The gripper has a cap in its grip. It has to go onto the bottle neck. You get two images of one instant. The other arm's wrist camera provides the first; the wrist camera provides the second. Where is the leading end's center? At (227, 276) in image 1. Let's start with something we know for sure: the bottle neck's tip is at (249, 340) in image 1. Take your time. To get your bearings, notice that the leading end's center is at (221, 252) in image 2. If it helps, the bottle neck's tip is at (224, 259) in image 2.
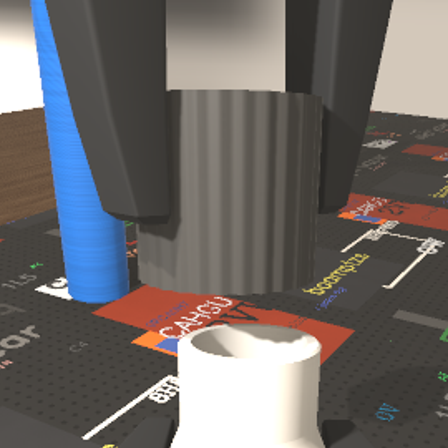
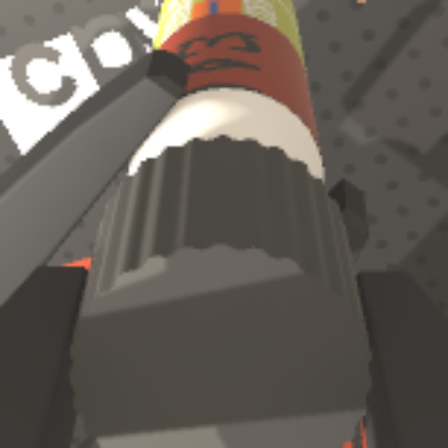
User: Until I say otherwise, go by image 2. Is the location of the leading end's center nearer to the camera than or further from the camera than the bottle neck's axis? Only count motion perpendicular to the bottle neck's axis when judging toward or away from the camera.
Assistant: Nearer
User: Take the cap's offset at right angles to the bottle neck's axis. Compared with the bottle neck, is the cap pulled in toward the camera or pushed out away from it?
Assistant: Pulled in
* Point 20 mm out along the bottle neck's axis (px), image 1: (251, 215)
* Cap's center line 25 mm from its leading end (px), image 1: (226, 111)
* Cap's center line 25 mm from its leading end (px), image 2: (219, 369)
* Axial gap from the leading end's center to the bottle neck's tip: 9.7 mm
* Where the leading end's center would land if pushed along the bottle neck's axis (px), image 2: (222, 217)
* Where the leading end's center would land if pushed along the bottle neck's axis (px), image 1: (227, 333)
